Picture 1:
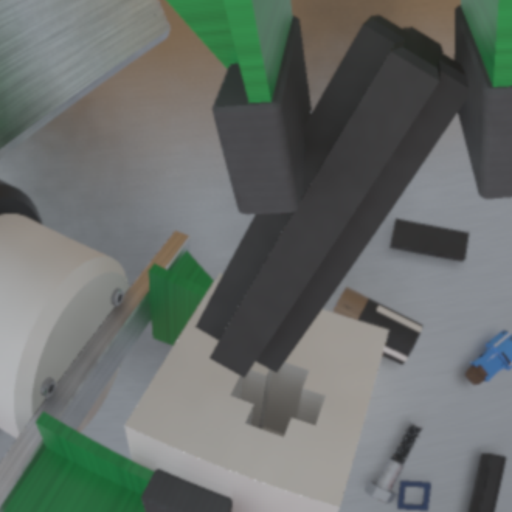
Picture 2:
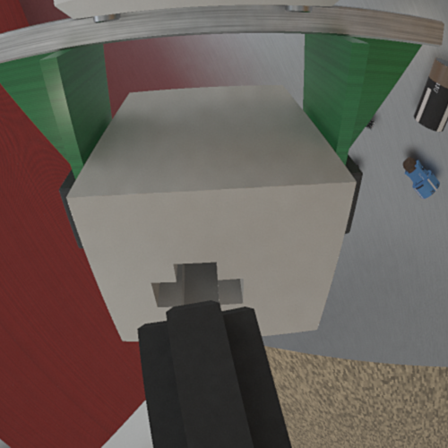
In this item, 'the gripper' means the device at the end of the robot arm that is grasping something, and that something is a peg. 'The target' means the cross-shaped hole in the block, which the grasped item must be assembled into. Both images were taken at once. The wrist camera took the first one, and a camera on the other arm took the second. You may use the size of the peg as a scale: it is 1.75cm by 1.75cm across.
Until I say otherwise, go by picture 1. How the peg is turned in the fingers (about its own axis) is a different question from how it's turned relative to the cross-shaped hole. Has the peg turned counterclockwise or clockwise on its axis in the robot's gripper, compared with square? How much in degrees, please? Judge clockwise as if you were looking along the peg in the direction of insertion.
10° clockwise
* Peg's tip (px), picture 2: (196, 321)
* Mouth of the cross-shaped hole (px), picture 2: (198, 294)
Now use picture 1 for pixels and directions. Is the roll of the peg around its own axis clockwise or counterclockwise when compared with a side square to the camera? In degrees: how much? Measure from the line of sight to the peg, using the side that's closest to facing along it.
3° counterclockwise
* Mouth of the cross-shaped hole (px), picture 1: (278, 396)
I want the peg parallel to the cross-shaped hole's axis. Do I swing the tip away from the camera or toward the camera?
Away
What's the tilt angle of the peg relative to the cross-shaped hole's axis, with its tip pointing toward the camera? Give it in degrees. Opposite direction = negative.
4
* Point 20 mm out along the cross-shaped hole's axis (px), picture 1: (289, 338)
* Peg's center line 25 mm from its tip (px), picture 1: (293, 255)
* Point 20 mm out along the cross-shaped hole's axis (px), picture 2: (199, 383)
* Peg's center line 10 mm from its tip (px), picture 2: (208, 382)
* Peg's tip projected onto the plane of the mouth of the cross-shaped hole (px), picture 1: (236, 379)
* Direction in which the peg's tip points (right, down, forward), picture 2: [-0.20, -0.73, 0.66]
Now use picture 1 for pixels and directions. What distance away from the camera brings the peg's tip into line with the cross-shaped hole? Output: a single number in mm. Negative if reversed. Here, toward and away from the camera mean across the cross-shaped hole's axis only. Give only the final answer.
-2.5
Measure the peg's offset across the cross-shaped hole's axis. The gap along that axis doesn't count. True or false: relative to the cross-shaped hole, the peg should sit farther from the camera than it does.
False
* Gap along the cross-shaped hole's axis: 13.4 mm
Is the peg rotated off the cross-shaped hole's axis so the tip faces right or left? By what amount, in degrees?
17° left
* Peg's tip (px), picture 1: (239, 341)
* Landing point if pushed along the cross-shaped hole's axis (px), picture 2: (196, 262)
